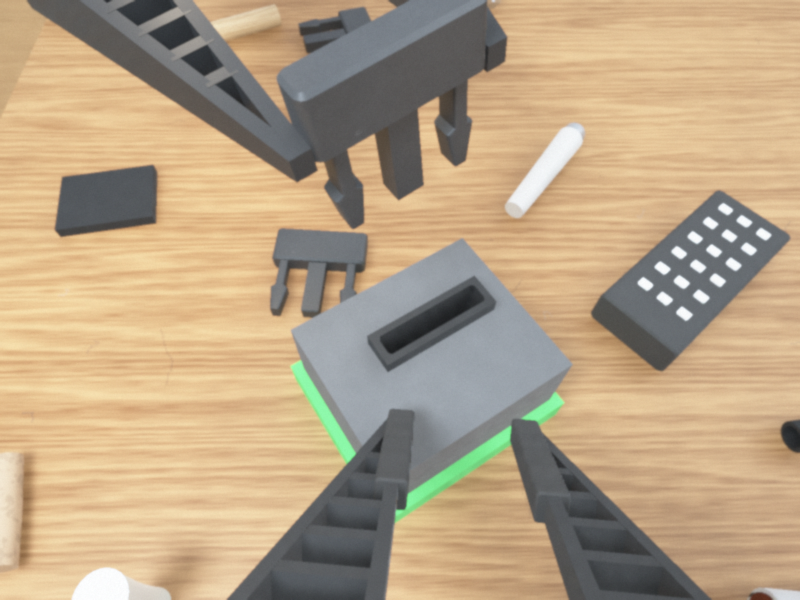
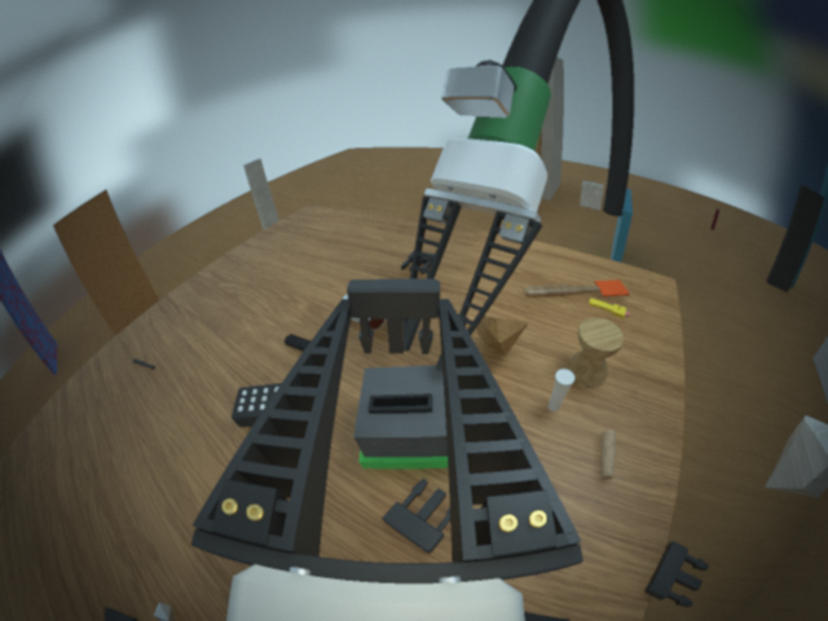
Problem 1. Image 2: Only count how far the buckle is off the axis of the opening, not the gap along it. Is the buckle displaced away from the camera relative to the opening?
No
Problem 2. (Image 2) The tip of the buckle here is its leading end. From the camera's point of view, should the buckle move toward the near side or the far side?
Toward the far side.
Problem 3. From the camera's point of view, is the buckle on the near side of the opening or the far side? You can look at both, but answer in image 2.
The near side.
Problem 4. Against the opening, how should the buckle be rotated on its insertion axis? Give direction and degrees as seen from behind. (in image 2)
Clockwise 1.6°
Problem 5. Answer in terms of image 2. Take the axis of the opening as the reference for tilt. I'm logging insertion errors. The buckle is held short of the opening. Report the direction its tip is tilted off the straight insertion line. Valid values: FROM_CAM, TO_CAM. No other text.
FROM_CAM
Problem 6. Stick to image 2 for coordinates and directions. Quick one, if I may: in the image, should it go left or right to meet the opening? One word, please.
left
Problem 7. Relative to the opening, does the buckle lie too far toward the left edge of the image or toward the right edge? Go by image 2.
It lies too far toward the right edge.
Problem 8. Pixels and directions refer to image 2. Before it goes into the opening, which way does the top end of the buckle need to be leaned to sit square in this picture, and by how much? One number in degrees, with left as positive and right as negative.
5.8°
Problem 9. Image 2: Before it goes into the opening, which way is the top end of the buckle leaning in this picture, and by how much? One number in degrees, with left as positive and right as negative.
-5.8°
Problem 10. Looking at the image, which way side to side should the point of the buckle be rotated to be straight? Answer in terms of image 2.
Right
